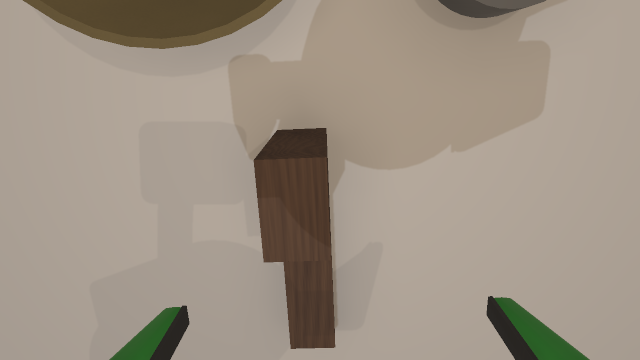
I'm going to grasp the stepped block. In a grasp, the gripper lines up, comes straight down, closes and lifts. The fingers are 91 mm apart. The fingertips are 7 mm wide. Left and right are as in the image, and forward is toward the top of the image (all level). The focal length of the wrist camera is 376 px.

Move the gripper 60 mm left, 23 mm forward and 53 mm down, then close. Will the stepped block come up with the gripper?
No

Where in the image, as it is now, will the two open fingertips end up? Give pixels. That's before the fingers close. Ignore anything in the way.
[89, 188] and [300, 180]

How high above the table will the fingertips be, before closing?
47 mm
